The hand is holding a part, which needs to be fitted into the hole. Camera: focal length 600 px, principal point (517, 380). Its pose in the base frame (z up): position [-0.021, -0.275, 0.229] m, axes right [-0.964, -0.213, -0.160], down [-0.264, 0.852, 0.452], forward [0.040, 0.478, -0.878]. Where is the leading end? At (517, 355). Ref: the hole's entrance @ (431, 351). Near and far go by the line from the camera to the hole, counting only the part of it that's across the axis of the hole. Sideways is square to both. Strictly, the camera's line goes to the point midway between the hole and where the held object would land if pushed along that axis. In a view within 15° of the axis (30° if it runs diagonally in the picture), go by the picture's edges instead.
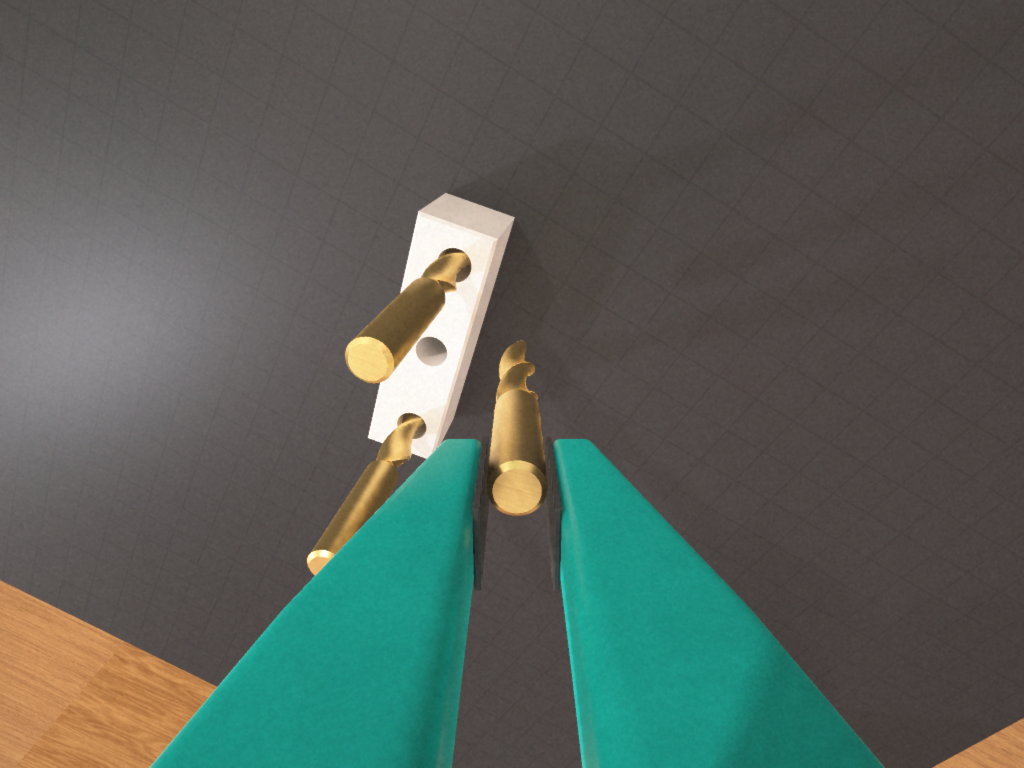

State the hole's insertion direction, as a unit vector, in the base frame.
[0.00, 0.00, -1.00]

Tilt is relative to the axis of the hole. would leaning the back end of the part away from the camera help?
yes

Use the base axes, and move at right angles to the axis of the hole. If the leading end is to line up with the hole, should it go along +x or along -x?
+x

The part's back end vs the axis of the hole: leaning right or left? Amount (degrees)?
3° right

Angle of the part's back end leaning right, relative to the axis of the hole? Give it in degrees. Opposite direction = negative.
3

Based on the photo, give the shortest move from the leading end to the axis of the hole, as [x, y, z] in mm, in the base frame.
[31.2, 9.0, 0.0]

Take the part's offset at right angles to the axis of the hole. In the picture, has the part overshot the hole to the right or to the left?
It has overshot to the right.

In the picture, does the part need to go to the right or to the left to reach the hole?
It needs to go to the left.

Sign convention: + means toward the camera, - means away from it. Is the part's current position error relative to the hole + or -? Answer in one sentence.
The error is +.

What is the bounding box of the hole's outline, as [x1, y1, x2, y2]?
[415, 336, 447, 366]

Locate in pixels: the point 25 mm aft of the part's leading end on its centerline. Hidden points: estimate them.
(517, 374)

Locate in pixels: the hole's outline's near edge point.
(437, 338)

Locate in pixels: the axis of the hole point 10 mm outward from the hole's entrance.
(423, 363)

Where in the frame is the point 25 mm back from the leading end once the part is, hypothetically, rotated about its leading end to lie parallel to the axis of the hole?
(504, 387)

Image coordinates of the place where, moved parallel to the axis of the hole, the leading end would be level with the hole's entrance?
(518, 352)
